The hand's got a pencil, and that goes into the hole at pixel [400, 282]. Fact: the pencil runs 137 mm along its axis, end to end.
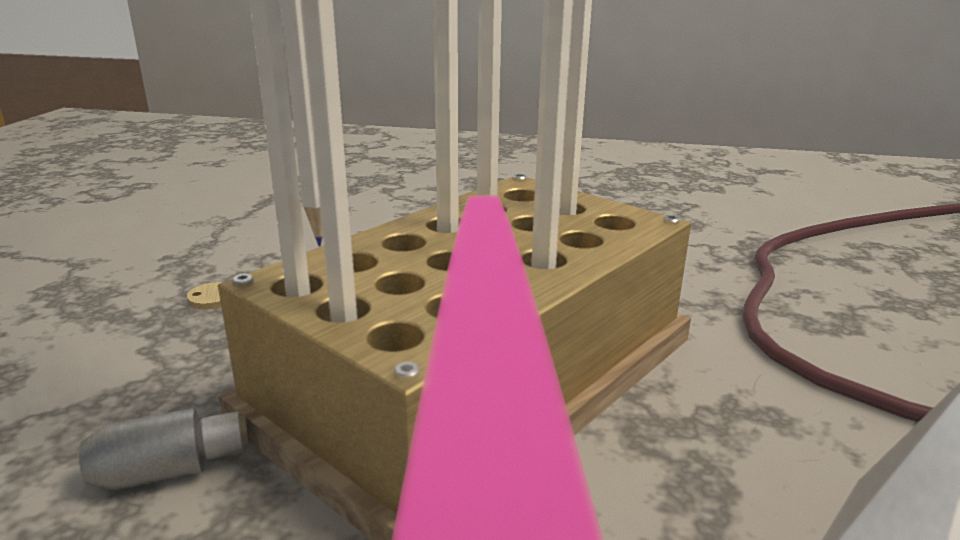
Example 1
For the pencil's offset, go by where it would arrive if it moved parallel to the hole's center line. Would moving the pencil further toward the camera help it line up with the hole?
No
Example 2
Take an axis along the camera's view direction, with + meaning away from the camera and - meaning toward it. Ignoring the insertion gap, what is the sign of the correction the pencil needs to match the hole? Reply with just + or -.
+
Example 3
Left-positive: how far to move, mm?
-23 mm
